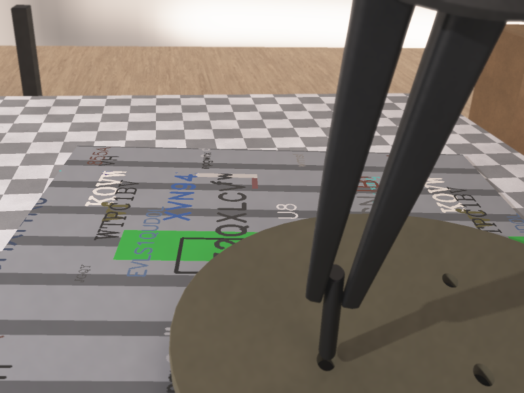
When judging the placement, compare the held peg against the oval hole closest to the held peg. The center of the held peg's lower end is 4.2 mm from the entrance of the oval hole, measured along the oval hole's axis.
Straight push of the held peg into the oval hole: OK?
Yes. It's lined up and straight, so slide it straight in.
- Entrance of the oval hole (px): (326, 360)
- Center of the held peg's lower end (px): (327, 350)
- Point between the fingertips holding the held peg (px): (331, 299)
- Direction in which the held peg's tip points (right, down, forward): [-0.04, 0.90, 0.43]
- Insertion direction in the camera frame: [-0.04, 0.90, 0.43]
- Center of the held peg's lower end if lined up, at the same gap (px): (327, 350)
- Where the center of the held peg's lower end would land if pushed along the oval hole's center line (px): (326, 360)
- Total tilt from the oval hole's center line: 0°
